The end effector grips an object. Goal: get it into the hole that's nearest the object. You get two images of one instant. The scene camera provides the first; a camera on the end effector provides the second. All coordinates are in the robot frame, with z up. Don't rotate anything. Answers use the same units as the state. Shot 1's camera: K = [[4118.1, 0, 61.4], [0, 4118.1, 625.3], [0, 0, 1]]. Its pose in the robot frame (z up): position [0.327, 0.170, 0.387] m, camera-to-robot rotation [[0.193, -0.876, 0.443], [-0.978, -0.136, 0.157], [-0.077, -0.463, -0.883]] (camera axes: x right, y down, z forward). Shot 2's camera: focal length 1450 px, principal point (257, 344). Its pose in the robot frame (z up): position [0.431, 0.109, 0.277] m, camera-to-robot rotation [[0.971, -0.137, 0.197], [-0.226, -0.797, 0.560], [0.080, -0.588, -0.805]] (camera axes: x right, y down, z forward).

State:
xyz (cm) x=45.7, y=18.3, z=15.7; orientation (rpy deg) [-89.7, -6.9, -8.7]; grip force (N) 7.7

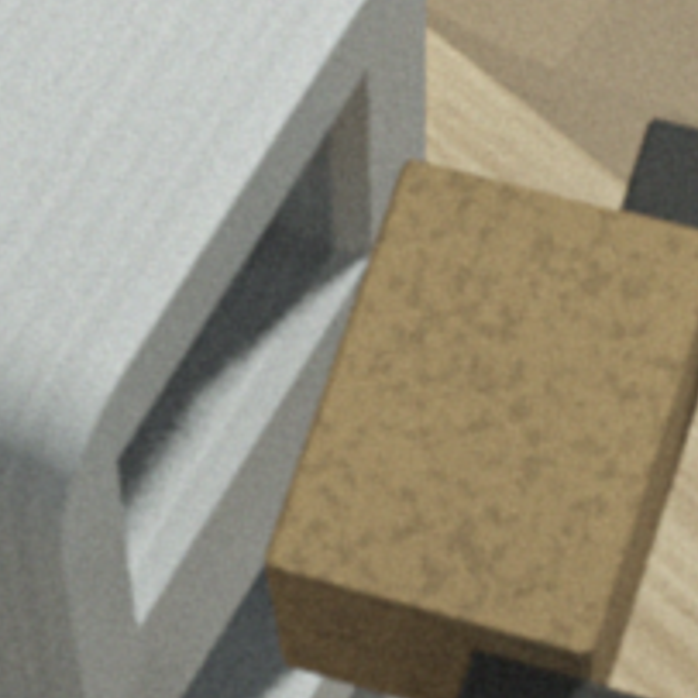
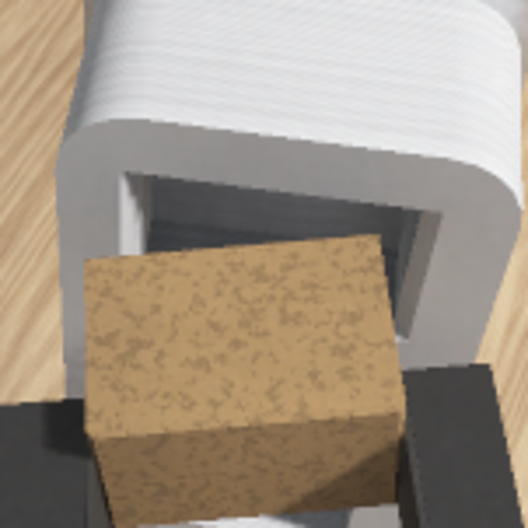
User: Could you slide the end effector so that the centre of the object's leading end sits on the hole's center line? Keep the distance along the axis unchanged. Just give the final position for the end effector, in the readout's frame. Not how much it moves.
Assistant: x=46.0, y=18.2, z=15.4
